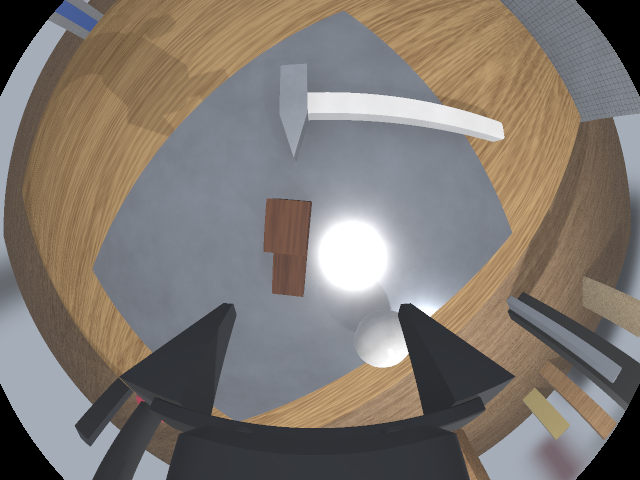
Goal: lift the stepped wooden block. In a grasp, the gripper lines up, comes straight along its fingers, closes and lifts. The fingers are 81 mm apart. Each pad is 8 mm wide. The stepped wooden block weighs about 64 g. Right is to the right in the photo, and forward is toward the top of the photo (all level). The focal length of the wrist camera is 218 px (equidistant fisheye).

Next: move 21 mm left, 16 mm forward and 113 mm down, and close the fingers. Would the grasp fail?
No.
